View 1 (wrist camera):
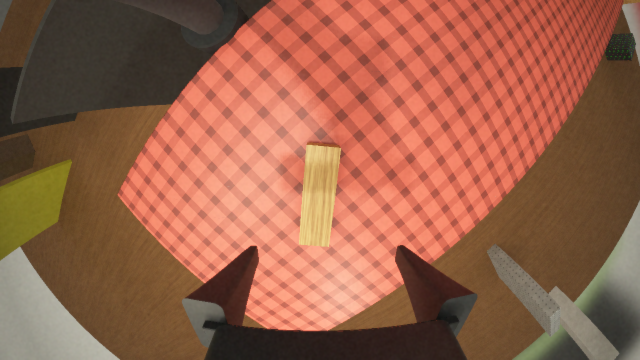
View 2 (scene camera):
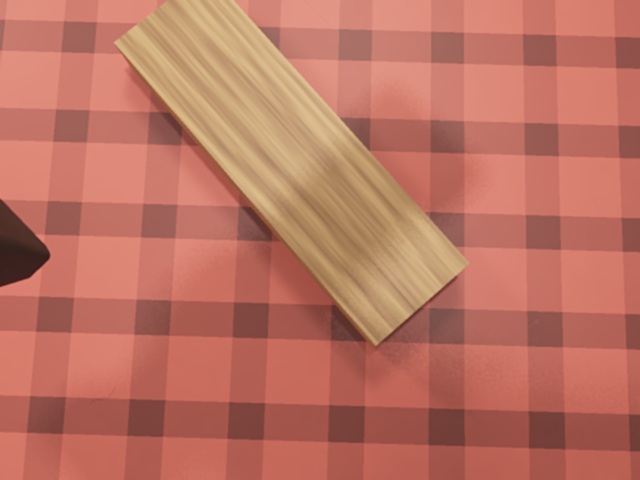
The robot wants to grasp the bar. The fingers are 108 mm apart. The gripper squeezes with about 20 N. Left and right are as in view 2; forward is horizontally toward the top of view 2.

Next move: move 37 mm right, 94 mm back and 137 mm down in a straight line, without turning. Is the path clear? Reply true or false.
true
